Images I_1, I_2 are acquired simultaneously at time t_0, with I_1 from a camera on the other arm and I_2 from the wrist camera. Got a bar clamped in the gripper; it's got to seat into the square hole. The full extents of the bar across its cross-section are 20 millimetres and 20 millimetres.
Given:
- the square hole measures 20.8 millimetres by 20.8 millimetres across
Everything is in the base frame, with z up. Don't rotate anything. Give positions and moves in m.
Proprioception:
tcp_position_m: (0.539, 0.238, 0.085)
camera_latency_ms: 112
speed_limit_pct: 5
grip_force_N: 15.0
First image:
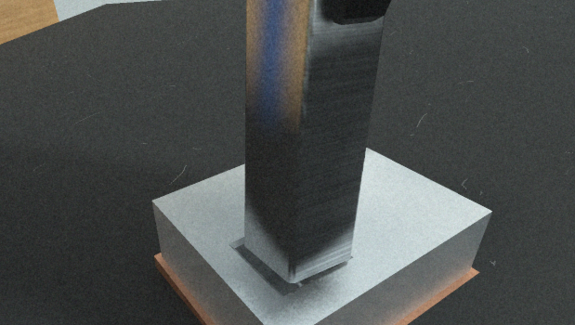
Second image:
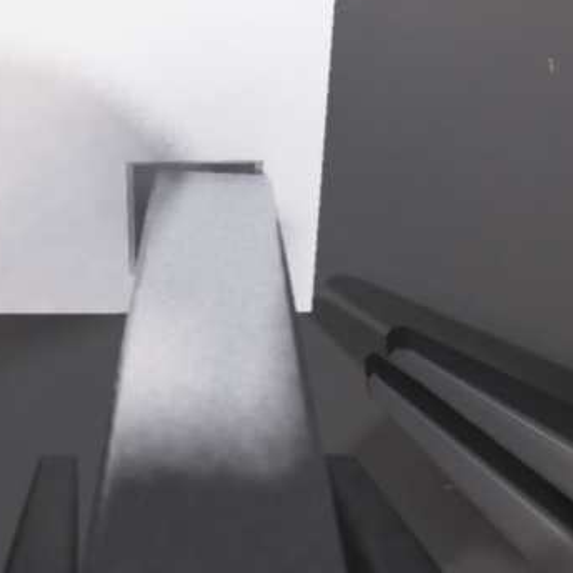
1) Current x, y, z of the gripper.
(0.539, 0.238, 0.085)
